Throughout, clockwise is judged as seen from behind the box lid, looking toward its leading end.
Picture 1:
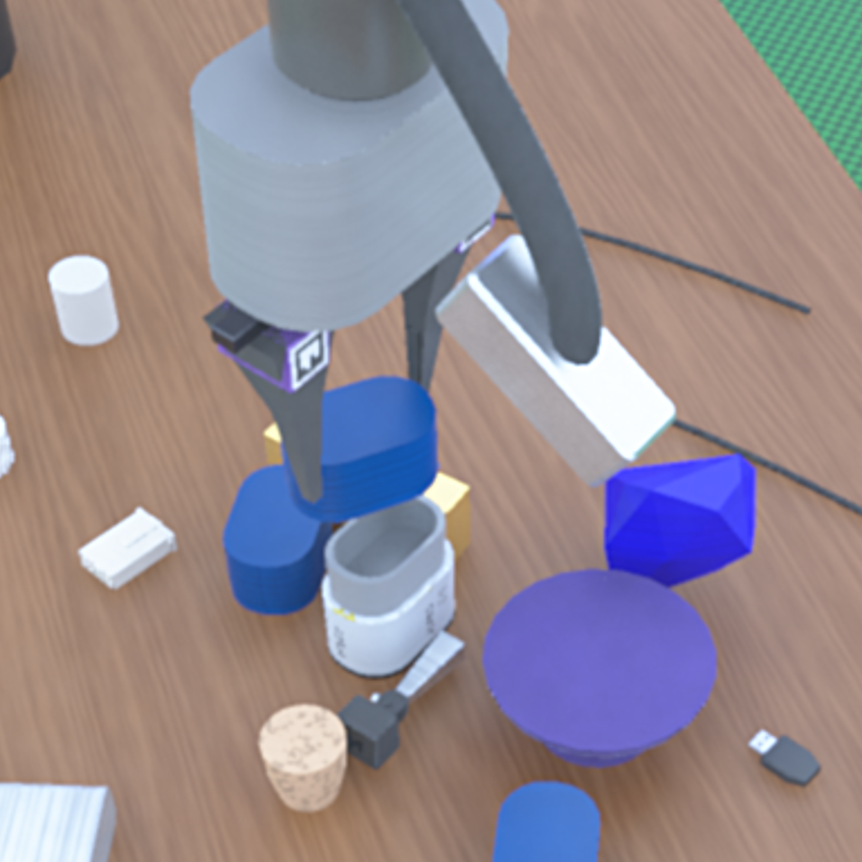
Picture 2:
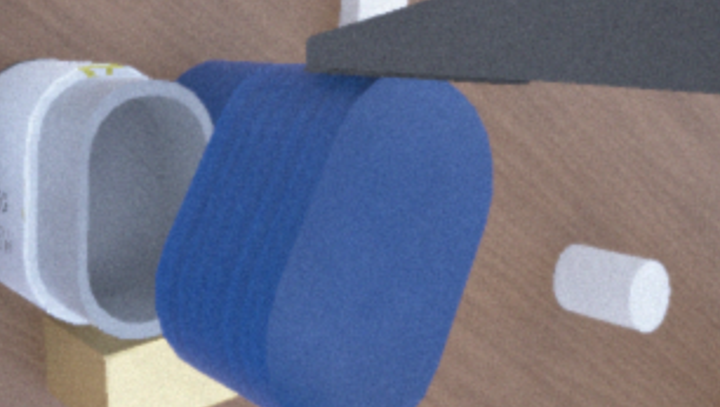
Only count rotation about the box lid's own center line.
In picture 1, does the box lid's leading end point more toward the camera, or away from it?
away

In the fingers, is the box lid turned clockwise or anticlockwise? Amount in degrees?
28° clockwise

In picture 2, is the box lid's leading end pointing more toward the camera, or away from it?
away

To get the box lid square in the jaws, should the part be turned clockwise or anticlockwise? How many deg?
28° anticlockwise
